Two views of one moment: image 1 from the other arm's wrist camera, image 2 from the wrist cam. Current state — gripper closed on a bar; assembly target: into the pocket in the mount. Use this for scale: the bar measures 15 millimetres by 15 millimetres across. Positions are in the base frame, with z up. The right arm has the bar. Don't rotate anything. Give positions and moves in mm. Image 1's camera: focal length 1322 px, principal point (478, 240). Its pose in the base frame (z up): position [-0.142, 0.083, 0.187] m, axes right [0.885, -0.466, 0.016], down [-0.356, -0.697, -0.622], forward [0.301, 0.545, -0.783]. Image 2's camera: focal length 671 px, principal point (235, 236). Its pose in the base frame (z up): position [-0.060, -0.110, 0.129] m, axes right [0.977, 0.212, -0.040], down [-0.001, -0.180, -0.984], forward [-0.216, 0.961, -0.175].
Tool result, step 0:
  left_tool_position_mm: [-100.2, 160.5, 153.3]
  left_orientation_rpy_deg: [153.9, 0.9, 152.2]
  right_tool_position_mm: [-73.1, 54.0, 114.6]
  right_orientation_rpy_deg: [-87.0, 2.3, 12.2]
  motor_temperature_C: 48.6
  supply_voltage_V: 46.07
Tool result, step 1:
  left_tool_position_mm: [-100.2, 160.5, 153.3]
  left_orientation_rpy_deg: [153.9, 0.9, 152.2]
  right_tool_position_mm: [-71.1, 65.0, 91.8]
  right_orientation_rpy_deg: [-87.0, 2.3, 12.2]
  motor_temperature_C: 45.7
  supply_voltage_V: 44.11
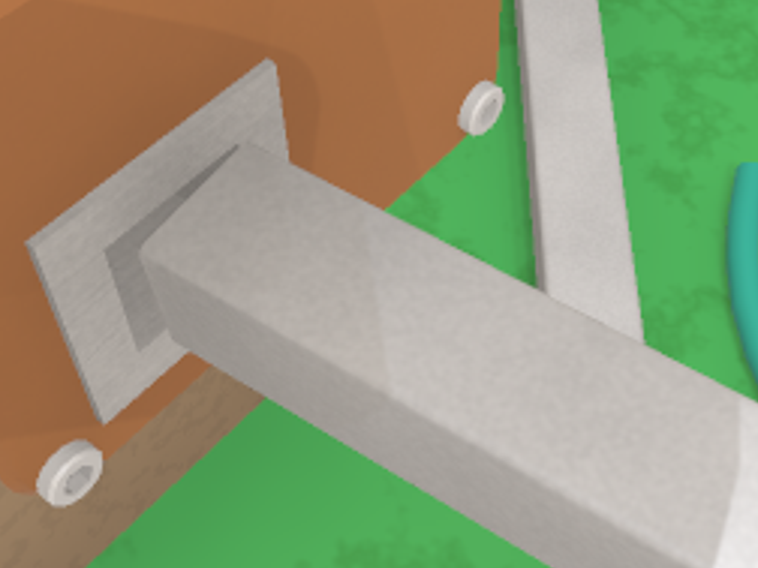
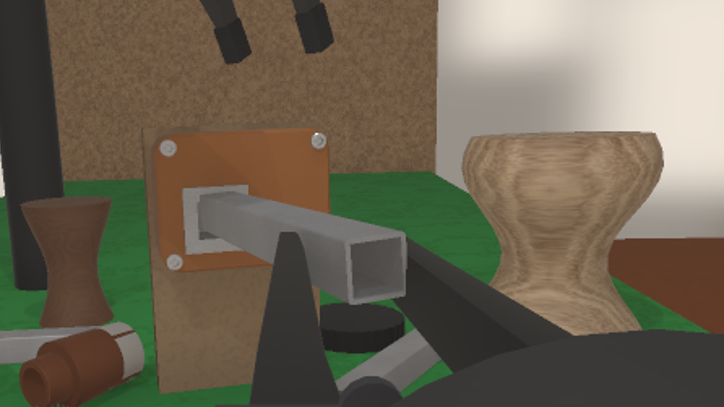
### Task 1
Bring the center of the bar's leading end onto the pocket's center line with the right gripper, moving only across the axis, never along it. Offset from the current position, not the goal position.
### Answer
[0.0, 0.0, -4.4]
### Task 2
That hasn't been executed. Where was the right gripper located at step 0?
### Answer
[-73.1, 54.0, 114.6]
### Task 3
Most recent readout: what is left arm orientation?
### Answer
[153.9, 0.9, 152.2]
